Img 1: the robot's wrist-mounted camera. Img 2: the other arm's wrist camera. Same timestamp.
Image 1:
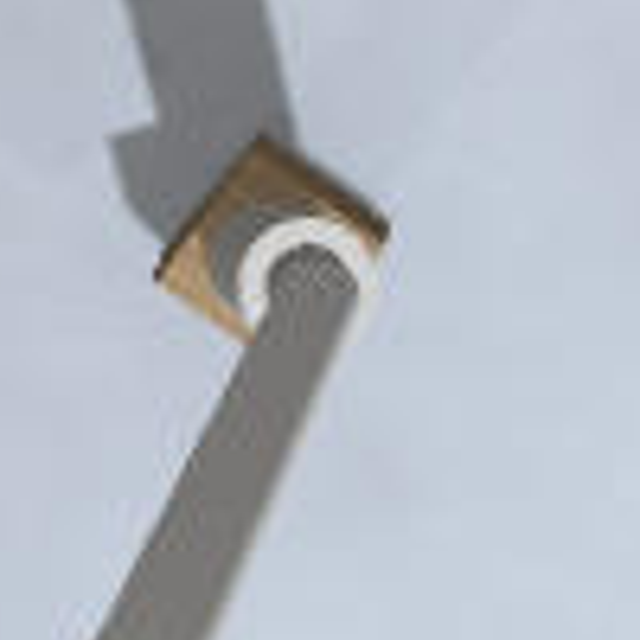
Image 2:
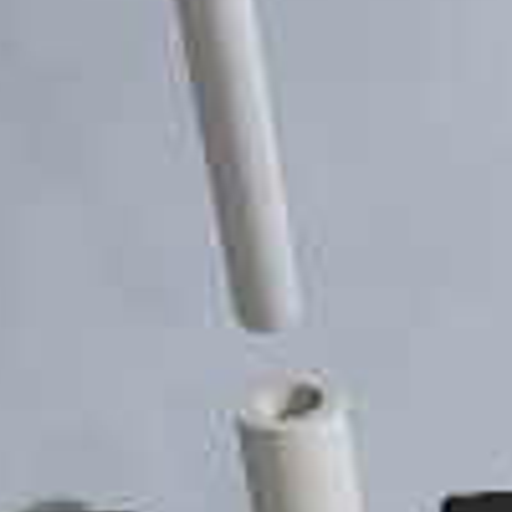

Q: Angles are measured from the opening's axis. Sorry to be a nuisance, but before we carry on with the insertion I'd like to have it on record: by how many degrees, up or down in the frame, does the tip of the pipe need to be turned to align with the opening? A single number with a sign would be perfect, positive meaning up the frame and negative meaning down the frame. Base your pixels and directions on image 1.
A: -16°
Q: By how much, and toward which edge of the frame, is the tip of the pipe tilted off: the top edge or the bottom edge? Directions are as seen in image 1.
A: 16° toward the top edge
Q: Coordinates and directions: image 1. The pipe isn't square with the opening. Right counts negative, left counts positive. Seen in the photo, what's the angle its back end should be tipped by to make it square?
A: -16°
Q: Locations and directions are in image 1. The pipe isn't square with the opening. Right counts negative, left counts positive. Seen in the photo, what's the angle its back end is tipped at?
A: 16°
